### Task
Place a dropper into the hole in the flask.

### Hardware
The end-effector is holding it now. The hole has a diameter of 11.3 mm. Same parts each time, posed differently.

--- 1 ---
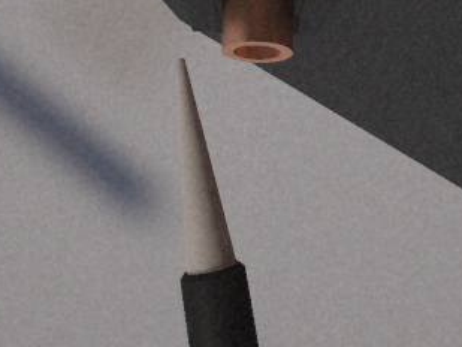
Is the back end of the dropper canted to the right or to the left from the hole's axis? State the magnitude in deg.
13° right
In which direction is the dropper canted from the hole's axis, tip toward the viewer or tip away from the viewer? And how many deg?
5° toward
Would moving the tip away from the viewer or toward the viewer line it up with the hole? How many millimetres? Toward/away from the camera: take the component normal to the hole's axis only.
1 mm toward

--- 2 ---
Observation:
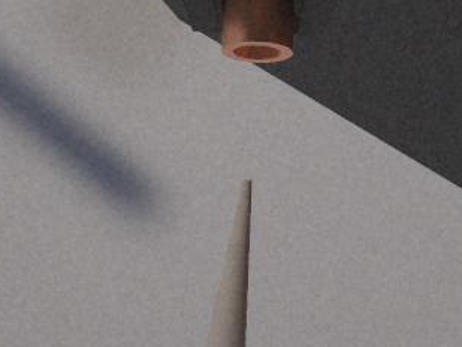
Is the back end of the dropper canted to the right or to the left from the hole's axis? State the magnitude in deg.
6° left
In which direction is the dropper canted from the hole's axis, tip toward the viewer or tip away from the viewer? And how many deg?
7° toward
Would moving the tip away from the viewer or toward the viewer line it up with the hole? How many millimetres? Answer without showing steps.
8 mm toward

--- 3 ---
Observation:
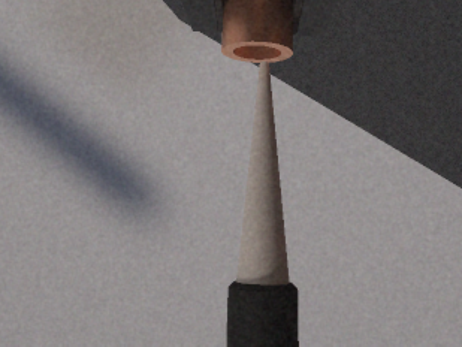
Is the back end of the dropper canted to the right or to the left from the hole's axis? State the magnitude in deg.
1° right
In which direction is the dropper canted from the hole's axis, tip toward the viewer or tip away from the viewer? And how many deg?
0°
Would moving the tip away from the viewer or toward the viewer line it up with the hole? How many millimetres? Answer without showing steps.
1 mm away

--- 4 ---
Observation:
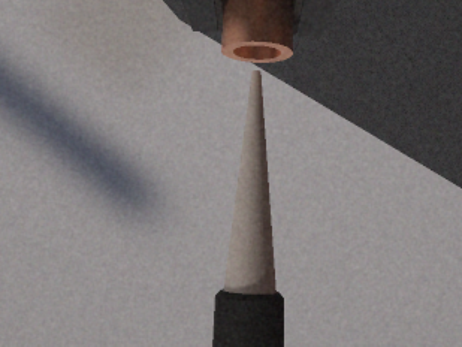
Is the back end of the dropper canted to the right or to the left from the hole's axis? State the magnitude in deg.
0°
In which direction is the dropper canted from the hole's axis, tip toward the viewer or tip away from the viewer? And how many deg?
0°
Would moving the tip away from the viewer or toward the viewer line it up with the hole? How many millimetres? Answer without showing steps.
0 mm

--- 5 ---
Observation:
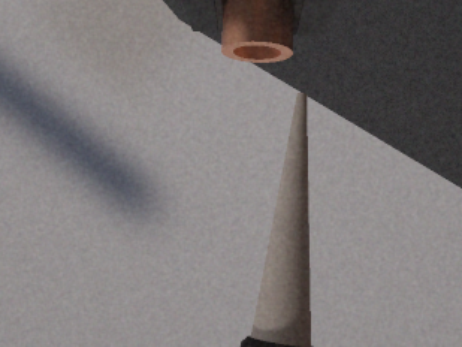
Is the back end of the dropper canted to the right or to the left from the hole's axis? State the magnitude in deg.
5° left
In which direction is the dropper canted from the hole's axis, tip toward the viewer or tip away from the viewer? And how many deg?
5° away
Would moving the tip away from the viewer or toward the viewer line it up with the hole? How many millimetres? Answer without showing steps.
8 mm away

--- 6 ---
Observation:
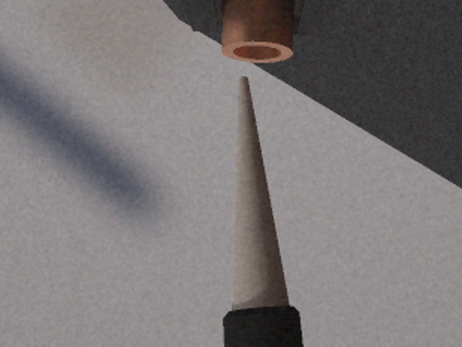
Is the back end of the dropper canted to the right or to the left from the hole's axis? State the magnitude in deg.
6° right
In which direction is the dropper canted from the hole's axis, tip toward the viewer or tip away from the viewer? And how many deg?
9° away
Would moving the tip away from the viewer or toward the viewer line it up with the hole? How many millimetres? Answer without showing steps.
4 mm away

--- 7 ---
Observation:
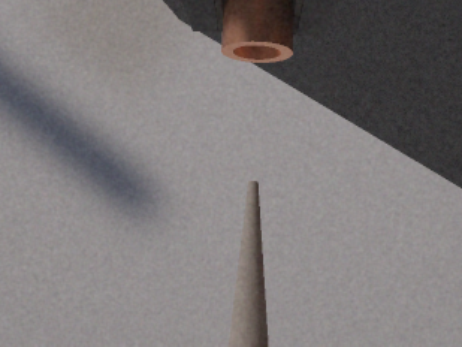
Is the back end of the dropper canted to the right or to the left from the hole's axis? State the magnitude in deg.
0°
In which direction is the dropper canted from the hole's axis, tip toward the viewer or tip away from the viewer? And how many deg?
0°
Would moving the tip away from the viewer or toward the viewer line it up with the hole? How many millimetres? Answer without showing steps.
0 mm

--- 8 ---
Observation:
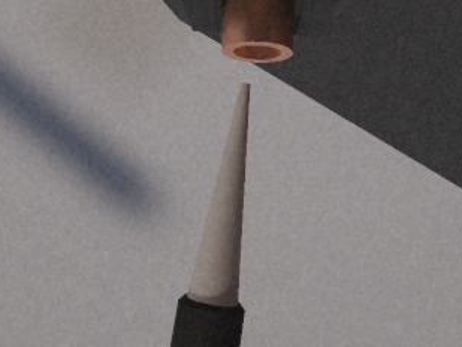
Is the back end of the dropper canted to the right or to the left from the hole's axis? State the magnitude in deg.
7° left
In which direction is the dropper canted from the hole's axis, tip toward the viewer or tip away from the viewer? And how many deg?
3° toward
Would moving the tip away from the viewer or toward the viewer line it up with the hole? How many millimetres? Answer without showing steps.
1 mm toward
